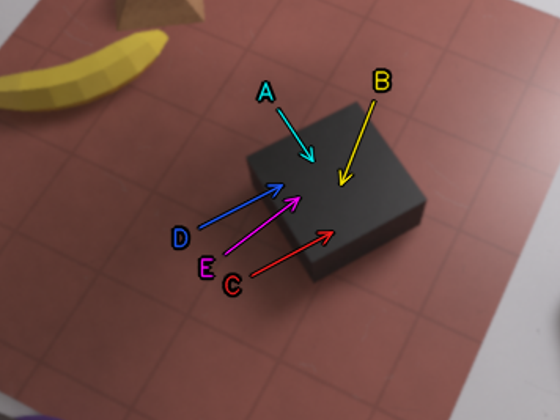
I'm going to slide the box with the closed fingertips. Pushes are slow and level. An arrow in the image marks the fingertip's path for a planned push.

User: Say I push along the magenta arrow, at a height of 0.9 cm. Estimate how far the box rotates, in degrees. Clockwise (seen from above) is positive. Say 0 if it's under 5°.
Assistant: 8
